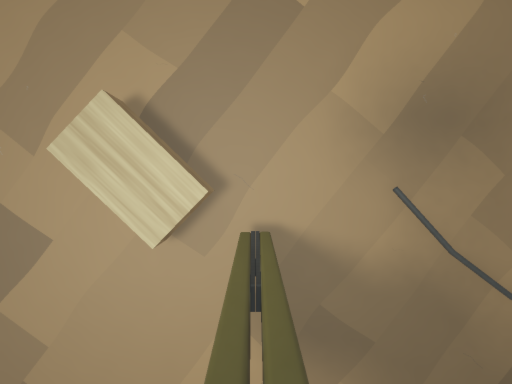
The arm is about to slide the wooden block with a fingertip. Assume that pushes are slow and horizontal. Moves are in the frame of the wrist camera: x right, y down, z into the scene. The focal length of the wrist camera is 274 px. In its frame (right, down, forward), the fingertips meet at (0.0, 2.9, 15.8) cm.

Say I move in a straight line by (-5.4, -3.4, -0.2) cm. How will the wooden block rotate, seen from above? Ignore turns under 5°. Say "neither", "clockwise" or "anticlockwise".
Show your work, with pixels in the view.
The push goes from (255, 242) to (160, 183).
In the view, it goes mostly left.
The center of mass is at (136, 170).
The push's line passes through the center of mass.
Pushing left, through the center of mass, slides it with almost no turn.
Answer: neither
